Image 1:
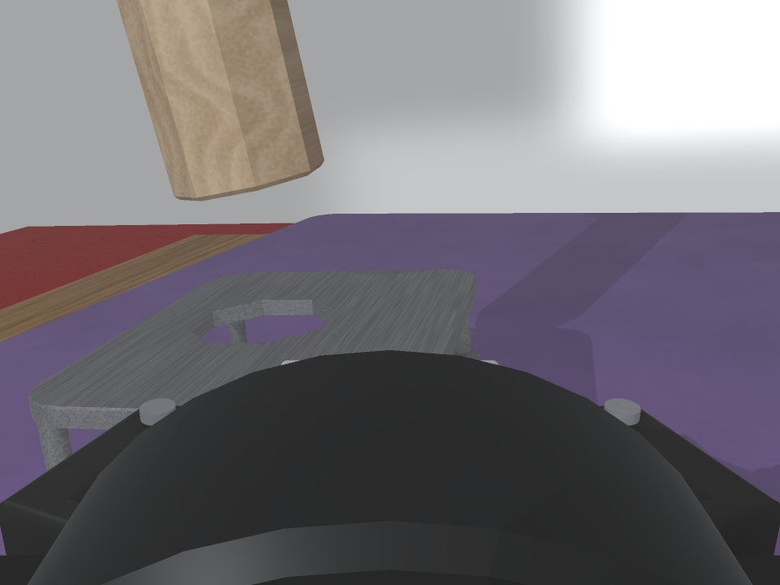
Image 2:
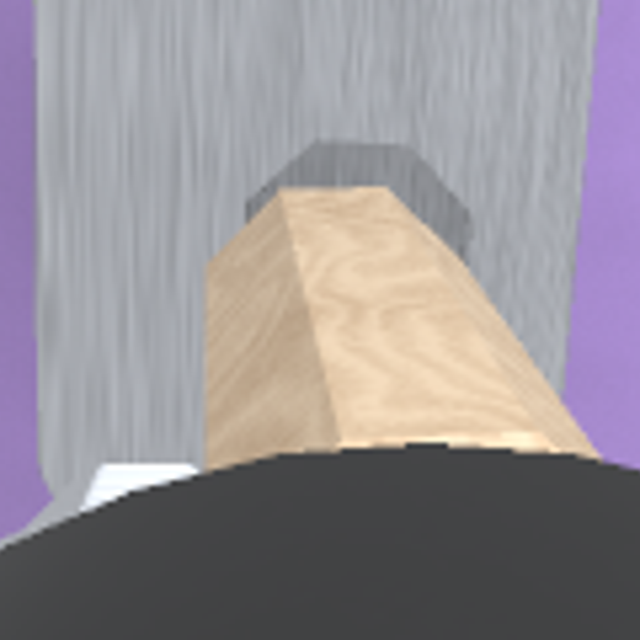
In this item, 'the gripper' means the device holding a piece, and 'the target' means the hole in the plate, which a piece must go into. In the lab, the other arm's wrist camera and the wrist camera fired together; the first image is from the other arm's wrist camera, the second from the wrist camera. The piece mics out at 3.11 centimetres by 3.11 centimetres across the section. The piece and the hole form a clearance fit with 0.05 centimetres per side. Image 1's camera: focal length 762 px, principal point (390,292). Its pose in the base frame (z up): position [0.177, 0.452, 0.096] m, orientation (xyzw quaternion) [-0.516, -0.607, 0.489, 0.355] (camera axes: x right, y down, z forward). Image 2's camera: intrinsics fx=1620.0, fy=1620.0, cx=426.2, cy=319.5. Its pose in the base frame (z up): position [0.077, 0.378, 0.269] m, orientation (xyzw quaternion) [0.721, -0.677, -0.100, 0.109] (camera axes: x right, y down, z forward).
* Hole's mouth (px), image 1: (263,319)
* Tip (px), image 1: (251,182)
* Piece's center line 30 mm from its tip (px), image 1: (214,42)
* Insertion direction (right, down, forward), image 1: [0.07, 0.96, 0.27]
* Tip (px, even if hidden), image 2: (334,311)
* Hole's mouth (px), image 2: (357,253)
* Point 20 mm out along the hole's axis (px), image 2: (351,292)
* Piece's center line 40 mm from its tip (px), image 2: (364,407)
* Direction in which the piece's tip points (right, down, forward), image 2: [-0.13, -0.25, 0.96]
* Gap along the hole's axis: 32.0 mm
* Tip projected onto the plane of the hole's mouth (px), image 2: (345,247)
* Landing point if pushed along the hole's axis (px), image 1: (268,320)

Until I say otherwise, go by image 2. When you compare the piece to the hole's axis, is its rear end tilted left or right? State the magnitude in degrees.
Right, 7 degrees

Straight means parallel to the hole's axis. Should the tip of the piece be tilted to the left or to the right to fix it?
The tip should be tilted to the right.

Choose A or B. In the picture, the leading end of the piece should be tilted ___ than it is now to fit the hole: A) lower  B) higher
B

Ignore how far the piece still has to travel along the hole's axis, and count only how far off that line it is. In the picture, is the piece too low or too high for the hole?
It's too high in the picture.

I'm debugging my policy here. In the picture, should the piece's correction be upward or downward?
Downward
